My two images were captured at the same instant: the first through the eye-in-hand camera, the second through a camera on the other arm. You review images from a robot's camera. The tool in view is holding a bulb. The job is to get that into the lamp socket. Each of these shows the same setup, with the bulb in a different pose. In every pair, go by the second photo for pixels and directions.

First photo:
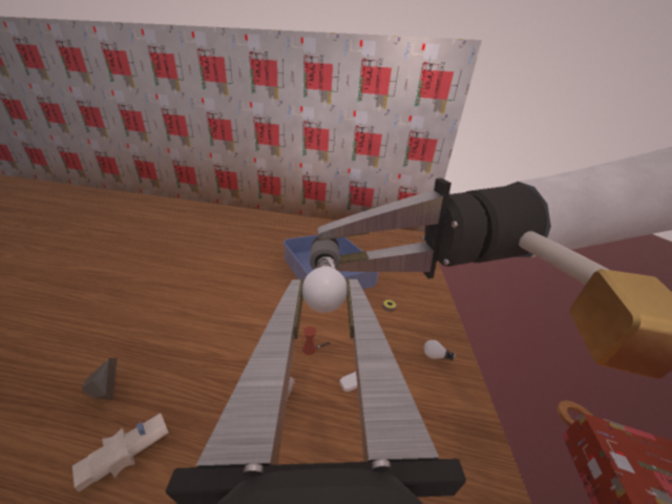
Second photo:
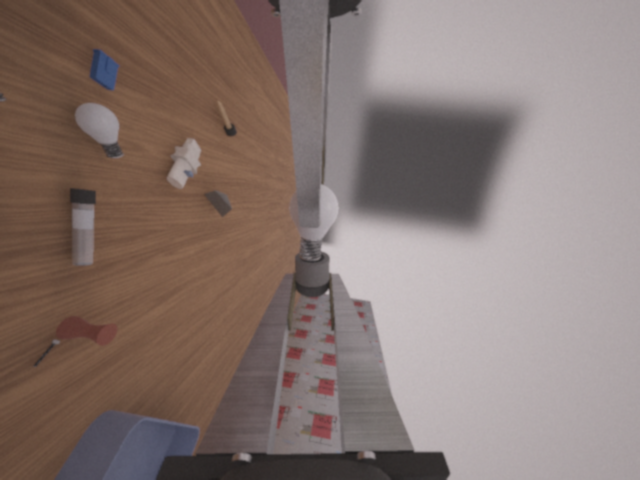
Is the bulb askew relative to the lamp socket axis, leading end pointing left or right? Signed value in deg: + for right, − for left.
-5

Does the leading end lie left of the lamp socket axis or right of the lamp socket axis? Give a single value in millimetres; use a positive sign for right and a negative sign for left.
-2

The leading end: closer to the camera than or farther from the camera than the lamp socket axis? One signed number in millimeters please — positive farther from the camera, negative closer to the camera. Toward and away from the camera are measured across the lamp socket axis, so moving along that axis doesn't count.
-1

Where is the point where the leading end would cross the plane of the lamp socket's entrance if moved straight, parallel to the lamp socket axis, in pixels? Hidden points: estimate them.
(309, 258)

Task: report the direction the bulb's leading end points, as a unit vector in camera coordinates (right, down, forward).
[-0.09, 0.93, 0.36]

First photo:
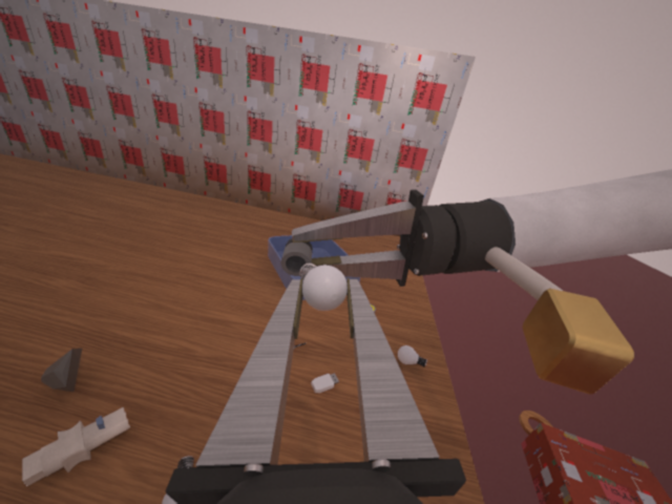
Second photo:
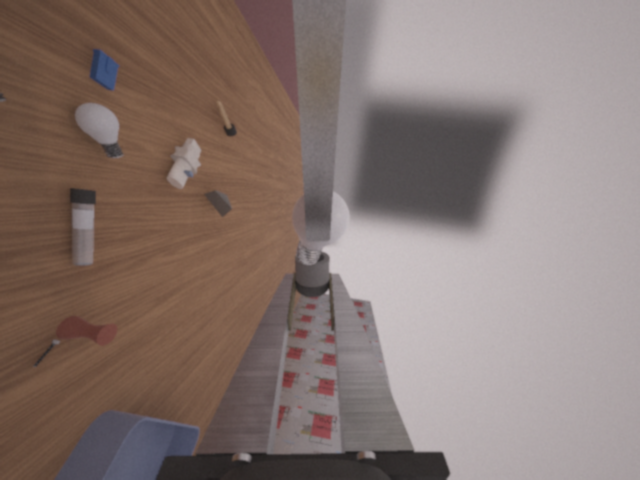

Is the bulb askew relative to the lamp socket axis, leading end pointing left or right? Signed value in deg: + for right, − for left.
-13

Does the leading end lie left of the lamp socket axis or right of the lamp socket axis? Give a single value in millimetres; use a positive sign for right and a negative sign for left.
-3

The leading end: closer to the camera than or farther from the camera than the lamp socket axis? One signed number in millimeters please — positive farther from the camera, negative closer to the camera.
-9

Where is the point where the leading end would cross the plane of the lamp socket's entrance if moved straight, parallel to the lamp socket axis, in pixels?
(307, 264)

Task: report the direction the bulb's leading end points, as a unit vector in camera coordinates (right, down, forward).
[-0.27, 0.65, 0.71]
